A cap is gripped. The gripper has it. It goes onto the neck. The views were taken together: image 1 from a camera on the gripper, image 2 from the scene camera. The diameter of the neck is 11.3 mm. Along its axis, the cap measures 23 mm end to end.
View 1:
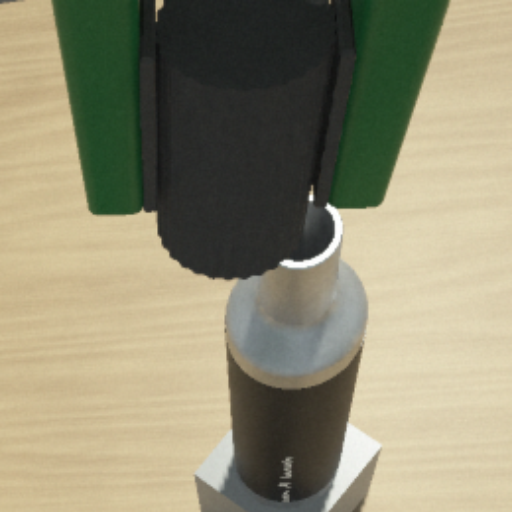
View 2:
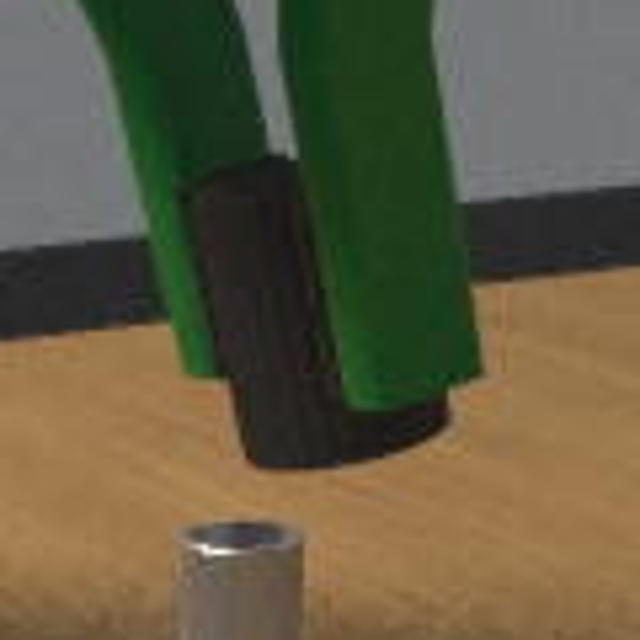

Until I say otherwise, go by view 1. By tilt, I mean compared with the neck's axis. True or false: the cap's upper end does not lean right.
false
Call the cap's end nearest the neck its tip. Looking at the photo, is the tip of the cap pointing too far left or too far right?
It's pointing too far left.
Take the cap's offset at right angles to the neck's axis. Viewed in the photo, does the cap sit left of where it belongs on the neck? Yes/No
Yes
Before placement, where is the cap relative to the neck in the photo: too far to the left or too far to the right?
It's too far to the left.
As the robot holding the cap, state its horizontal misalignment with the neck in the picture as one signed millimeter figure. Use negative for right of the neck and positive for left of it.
+9.1 mm
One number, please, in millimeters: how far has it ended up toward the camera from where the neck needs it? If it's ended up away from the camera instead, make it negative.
+5.7 mm
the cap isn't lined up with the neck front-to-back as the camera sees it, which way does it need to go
back, away from the camera
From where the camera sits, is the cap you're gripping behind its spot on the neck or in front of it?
In front
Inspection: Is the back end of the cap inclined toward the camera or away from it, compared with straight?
The back end is inclined 10° away from the camera.
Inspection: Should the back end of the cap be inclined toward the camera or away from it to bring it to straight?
The back end should be inclined 10° toward the camera.
